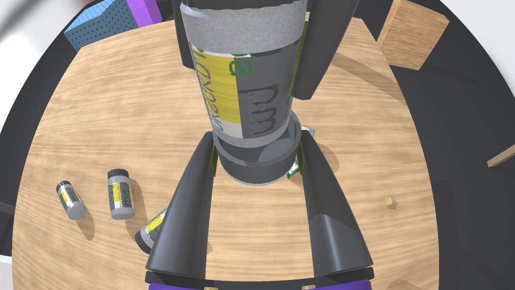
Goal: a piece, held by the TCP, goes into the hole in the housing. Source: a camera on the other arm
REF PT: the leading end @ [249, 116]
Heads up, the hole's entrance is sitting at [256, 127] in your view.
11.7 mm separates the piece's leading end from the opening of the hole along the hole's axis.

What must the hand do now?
Tilt the piece's tail end 3° further from the camera, pivoting on its leading end. Shift the piece 3.4 mm to the right. Then push it straight in.
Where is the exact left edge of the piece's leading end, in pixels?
[215, 118]
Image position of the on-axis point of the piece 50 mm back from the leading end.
[245, 30]
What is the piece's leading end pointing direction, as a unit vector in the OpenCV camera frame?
[0.01, 0.53, 0.85]
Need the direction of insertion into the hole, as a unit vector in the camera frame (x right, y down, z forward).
[0.02, 0.57, 0.82]
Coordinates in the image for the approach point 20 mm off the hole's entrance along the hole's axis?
[255, 102]
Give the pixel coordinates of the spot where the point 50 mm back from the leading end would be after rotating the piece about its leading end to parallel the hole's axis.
[243, 28]
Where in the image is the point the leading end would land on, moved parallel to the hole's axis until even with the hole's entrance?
[250, 129]
